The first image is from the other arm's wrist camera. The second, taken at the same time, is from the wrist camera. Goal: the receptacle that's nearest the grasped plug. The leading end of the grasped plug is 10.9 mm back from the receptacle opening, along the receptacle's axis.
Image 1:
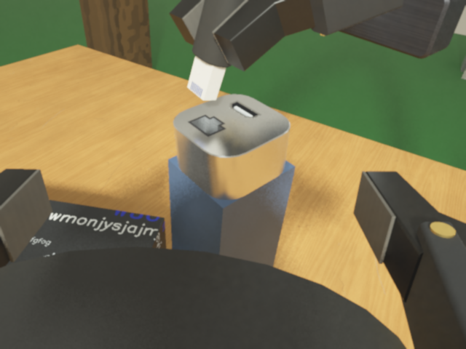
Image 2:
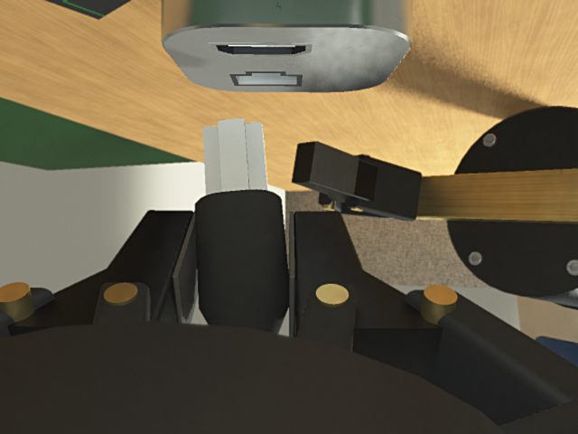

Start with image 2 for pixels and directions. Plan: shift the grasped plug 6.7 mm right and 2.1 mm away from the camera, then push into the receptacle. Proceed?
No. Tilt the grasped plug's rear end 4.1° left and 18.2° away from the camera, pivoting on its leading end. Then make that move, and guide it straight in.
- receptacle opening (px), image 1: (206, 125)
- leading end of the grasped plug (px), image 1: (201, 94)
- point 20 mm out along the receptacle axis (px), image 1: (204, 80)
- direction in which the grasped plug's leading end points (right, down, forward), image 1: [-0.31, 0.80, 0.52]
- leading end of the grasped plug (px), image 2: (234, 131)
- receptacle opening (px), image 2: (267, 80)
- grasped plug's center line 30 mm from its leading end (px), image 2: (243, 278)
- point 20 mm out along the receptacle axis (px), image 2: (266, 177)
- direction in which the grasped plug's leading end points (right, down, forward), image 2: [-0.09, -0.95, 0.29]
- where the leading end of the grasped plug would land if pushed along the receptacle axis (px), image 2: (234, 76)
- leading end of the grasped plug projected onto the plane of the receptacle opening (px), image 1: (202, 116)
